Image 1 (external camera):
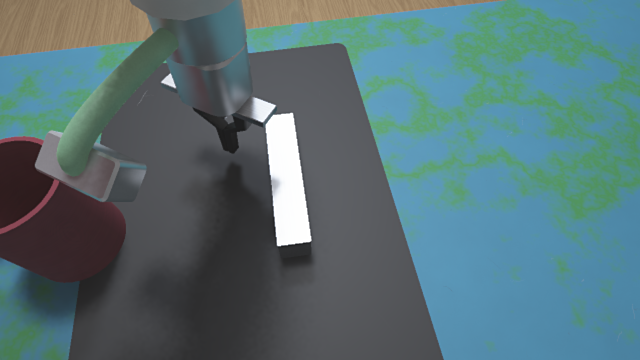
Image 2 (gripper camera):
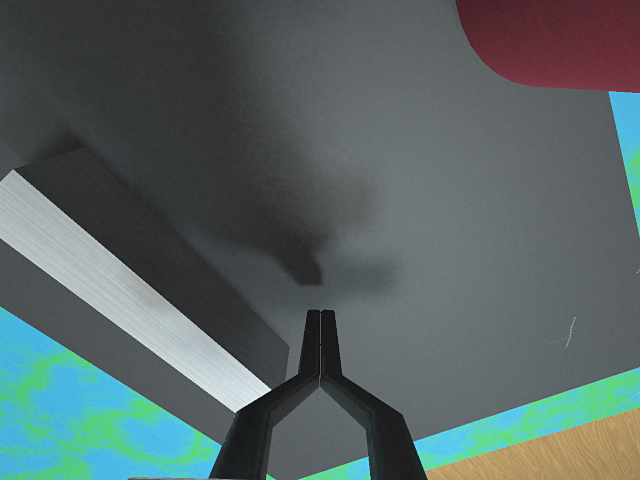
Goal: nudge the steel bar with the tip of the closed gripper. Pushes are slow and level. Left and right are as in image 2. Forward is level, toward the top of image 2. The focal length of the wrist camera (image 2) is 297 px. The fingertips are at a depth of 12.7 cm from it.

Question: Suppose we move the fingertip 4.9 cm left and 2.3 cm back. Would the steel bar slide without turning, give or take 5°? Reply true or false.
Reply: false

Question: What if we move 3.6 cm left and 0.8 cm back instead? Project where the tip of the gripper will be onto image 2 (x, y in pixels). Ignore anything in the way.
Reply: (240, 330)

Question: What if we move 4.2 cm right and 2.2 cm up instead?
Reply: (436, 362)
